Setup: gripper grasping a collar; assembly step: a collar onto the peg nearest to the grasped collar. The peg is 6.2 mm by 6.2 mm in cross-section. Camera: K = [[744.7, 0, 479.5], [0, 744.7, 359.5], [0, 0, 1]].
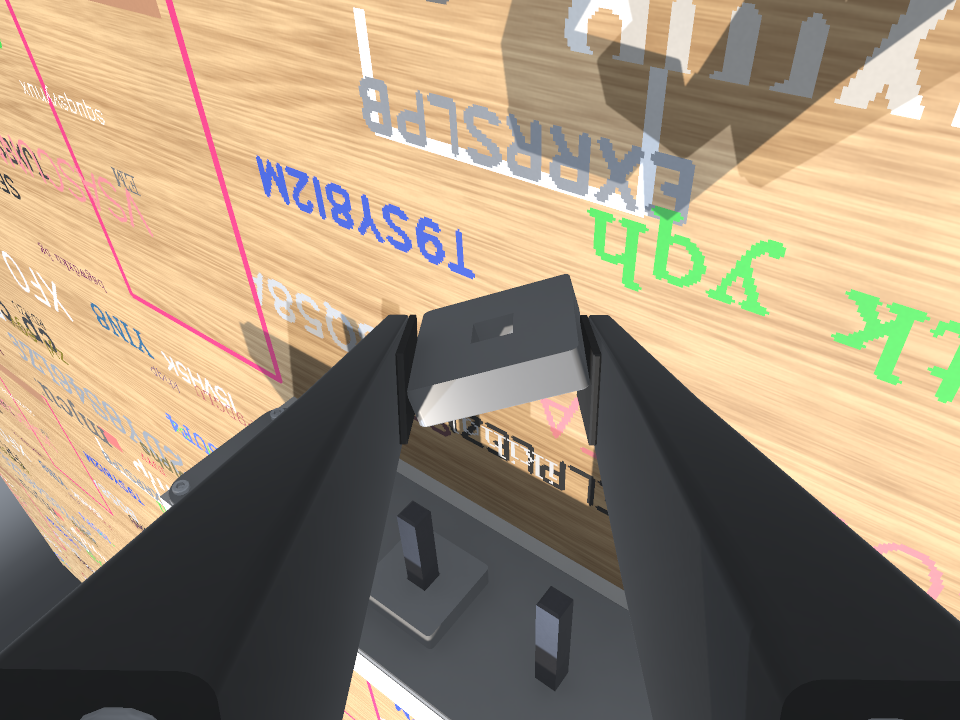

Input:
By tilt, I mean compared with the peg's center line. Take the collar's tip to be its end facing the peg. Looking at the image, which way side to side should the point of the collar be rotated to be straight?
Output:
Left
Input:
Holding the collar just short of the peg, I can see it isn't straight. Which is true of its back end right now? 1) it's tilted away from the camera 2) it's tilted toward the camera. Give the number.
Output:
1
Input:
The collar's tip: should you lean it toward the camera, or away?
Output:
away
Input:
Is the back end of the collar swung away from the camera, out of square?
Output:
Yes
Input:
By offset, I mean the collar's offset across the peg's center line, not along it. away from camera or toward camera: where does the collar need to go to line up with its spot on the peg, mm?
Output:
away from camera, 1.3 mm
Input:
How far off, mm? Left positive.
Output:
10.0 mm
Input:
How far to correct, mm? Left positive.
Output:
-10.0 mm
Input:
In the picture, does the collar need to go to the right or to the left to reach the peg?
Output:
It needs to go to the right.
